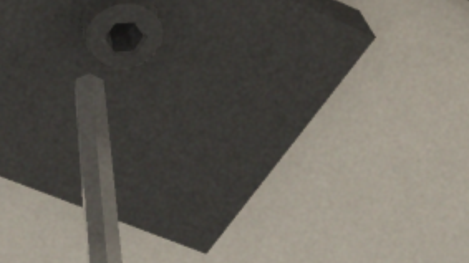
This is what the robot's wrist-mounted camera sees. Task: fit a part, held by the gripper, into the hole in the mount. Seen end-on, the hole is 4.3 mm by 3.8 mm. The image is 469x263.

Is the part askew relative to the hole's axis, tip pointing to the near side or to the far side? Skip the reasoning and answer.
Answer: near side
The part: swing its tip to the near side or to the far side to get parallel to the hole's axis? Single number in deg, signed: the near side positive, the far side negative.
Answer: -4
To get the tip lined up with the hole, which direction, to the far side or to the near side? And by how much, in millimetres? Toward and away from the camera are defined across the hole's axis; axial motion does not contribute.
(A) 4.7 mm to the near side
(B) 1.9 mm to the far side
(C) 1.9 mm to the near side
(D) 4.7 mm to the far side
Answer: A
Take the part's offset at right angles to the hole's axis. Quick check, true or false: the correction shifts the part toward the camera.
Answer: True
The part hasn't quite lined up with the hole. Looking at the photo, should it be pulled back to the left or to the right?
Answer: It should be pulled back to the right.
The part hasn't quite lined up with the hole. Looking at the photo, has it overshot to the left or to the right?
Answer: It has overshot to the left.
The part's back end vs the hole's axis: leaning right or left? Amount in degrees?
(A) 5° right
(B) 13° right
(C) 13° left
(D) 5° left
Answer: D
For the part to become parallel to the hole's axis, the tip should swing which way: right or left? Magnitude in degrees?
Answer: 5° left
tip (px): (88, 84)
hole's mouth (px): (124, 38)
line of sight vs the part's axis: 40°
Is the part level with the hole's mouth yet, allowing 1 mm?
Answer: yes
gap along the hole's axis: 0.3 mm
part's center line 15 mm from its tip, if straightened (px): (107, 168)
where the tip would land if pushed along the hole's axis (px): (88, 82)
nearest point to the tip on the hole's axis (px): (125, 40)
